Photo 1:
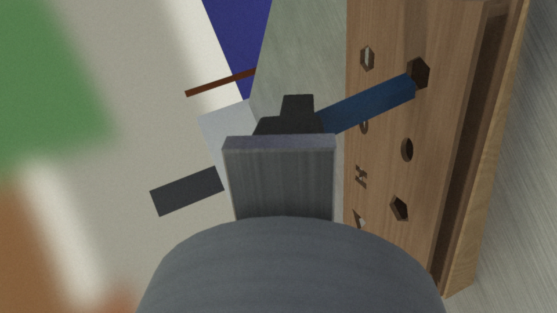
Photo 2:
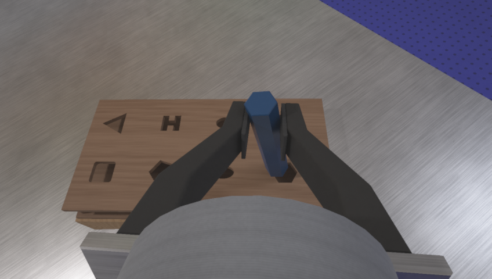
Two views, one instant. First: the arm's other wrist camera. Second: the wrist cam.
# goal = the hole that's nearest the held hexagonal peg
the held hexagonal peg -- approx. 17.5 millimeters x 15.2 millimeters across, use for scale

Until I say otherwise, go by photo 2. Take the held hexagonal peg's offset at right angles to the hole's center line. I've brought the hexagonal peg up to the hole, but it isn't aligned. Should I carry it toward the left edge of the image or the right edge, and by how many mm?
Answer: The right edge, 6.5 mm
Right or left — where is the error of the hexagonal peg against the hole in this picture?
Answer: Left
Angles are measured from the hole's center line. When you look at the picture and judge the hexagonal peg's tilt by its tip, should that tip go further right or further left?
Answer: The tip should go further left.
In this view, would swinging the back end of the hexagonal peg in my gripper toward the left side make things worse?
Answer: Yes
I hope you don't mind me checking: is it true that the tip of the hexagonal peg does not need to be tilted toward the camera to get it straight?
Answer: No
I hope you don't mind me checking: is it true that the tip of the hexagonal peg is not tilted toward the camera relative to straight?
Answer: Yes
